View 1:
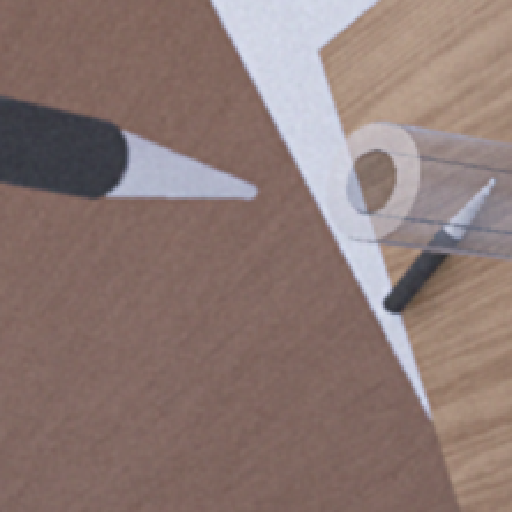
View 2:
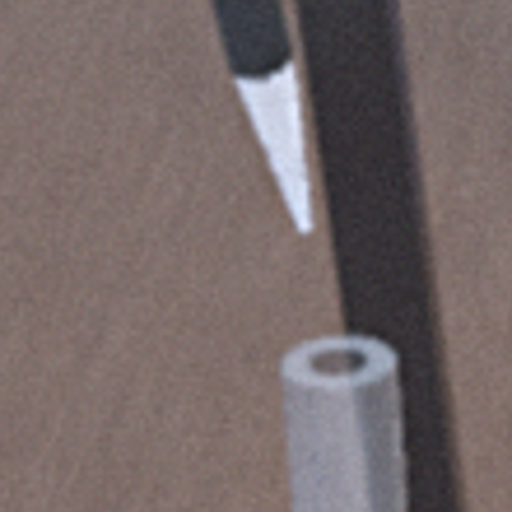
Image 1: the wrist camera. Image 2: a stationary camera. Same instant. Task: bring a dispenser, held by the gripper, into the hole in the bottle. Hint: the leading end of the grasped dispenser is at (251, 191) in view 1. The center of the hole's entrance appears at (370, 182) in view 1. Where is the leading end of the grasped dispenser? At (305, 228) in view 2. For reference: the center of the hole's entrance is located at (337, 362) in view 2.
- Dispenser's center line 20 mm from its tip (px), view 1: (127, 166)
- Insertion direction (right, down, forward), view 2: [0.02, 0.85, 0.53]
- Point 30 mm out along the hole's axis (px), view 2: (319, 138)
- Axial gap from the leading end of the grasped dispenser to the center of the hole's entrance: 17.6 mm
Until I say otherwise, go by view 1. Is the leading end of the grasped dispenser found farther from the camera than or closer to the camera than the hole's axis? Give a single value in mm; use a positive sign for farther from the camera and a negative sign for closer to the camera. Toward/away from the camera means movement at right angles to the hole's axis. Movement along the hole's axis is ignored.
-1.0
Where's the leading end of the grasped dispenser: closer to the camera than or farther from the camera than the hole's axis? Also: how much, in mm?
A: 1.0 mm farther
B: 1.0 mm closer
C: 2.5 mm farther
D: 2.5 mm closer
B
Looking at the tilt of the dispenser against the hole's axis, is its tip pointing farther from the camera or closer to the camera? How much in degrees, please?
12° farther
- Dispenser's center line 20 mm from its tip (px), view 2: (269, 90)
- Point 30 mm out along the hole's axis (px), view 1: (159, 150)
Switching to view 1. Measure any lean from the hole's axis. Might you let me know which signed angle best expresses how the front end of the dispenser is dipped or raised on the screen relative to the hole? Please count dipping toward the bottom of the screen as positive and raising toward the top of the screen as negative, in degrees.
+3°
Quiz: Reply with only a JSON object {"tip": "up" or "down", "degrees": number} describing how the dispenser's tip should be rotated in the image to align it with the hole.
{"tip": "up", "degrees": 3}
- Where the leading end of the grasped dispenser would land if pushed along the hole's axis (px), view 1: (371, 208)
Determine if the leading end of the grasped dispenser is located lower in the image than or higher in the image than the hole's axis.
Lower
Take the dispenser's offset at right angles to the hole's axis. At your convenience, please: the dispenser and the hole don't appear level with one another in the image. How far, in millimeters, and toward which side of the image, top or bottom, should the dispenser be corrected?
Toward the top, 3.0 mm
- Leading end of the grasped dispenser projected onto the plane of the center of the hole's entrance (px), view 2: (316, 357)
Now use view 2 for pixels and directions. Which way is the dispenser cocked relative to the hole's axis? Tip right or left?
Right
